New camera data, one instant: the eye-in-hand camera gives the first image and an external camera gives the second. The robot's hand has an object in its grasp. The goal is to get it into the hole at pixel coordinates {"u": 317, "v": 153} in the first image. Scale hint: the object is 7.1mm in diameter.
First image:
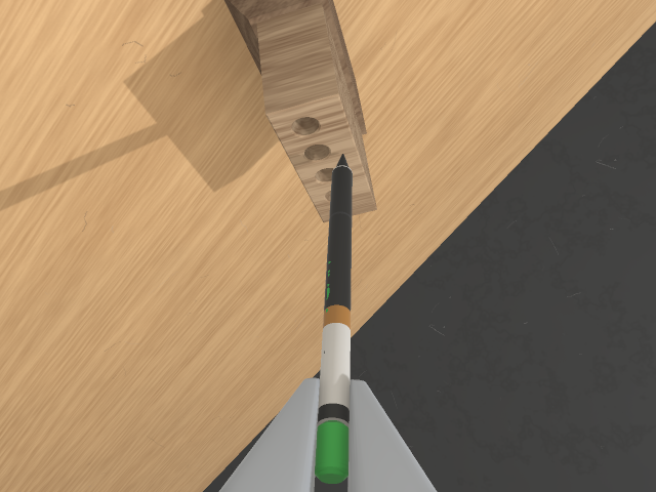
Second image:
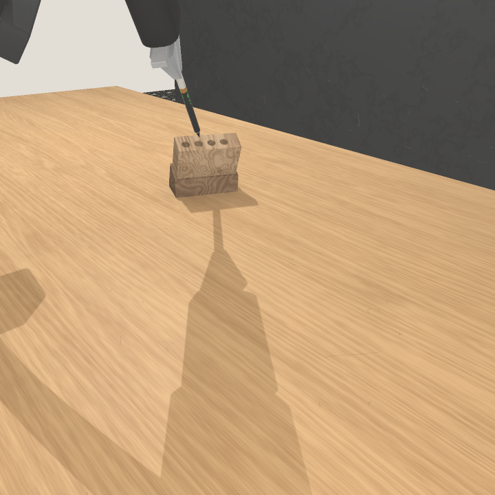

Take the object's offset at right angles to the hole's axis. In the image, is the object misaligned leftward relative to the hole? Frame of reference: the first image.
No
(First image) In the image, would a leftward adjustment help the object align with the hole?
Yes
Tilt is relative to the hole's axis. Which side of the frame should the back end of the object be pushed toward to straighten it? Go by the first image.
Right
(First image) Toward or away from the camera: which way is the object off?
Away from the camera
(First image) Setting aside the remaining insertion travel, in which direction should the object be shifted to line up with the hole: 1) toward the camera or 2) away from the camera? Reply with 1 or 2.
1
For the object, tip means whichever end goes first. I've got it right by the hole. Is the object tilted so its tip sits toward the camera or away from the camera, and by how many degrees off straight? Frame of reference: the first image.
Tip away from the camera, 19°
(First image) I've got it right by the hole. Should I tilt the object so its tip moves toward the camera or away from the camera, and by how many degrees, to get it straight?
Tip toward the camera, 19°
